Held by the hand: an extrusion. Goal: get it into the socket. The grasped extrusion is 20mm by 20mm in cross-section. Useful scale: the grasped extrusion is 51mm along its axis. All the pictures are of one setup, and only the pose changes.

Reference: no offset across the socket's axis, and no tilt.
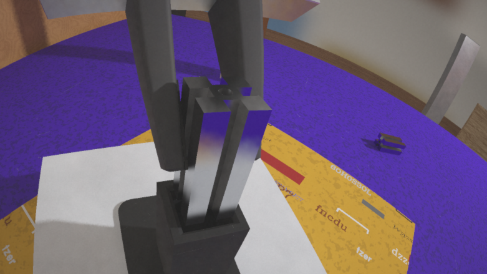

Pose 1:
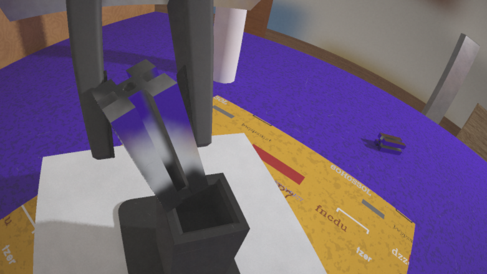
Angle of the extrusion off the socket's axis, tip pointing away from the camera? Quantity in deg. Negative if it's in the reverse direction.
11
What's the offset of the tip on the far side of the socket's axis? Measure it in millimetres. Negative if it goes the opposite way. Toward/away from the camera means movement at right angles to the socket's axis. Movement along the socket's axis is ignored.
5
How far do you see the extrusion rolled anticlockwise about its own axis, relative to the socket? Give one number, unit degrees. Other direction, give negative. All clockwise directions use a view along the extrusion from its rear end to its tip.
16
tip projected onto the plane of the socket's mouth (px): (174, 189)

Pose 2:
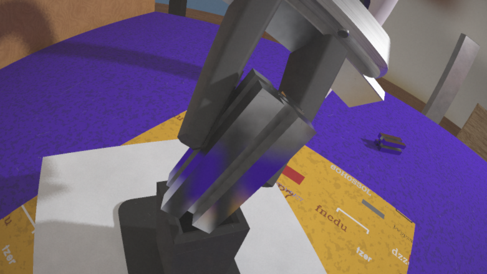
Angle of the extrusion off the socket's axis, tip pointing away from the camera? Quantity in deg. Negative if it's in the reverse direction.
-10
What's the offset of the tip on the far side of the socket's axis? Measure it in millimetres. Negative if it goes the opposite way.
-8
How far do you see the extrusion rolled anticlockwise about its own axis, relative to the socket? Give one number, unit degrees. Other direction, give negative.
-24
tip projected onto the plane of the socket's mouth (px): (186, 216)

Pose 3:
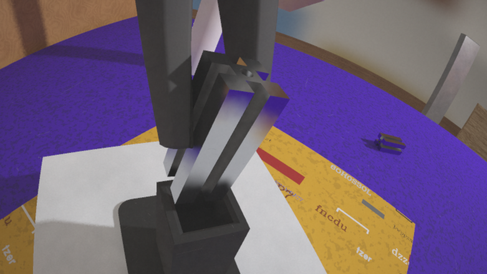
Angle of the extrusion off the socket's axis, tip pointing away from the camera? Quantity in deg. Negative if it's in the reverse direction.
2
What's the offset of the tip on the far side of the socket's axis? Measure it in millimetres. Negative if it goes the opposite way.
3
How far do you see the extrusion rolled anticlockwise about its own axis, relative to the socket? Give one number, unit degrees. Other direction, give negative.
1
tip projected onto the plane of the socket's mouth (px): (189, 195)
